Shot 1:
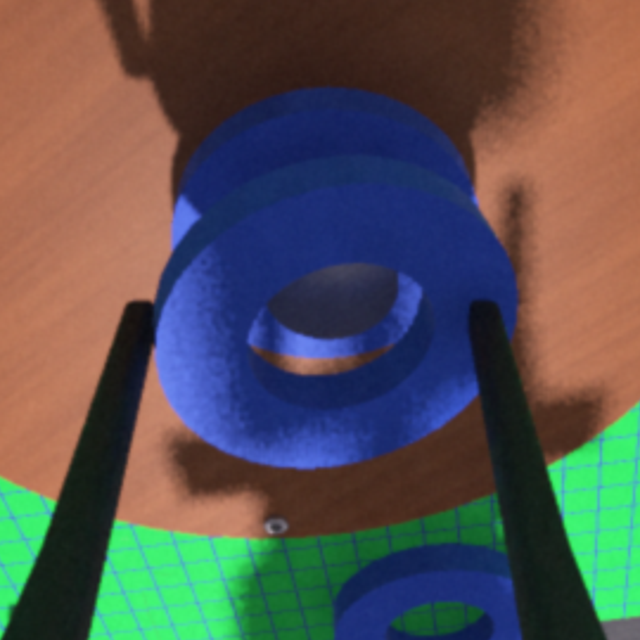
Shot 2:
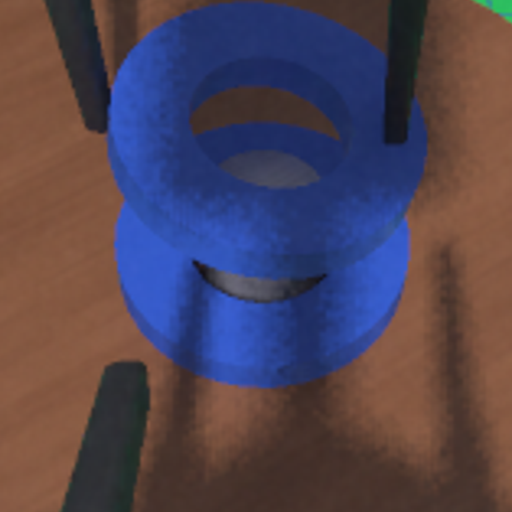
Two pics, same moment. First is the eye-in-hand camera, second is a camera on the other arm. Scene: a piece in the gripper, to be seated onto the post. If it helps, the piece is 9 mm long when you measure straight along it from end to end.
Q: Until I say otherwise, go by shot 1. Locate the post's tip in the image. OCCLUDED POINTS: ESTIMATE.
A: (331, 289)
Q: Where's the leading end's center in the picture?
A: (332, 307)
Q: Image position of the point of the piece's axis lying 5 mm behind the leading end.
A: (337, 325)
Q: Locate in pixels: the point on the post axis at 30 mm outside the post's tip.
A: (341, 409)
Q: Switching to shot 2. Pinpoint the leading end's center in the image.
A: (264, 148)
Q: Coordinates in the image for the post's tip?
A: (264, 199)
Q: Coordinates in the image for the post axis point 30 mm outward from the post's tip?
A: (266, 106)
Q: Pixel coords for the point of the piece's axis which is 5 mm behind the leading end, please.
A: (268, 132)
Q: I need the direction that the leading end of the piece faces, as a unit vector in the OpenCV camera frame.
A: [-0.21, 0.56, 0.80]
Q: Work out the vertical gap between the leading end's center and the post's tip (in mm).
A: 11 mm
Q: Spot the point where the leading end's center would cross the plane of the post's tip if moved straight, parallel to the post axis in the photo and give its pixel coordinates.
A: (264, 179)
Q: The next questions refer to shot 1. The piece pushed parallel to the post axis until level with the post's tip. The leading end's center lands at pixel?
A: (328, 269)
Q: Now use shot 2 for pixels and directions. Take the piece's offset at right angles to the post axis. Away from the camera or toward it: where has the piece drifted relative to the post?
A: Away from it
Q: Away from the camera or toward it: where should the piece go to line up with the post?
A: Toward it
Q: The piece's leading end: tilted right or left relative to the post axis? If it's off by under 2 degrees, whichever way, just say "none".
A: left
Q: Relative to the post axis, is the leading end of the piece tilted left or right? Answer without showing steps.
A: left
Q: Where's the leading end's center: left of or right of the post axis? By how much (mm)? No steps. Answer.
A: 0 mm
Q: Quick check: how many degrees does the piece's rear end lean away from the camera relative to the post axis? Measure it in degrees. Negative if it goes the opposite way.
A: 1
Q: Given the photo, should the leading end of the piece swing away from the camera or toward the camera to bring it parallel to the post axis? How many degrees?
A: away, 1 degree
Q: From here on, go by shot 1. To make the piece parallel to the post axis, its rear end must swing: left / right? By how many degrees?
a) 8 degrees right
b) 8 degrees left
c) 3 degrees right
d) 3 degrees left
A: b
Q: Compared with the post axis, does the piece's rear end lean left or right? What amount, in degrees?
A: right, 8 degrees
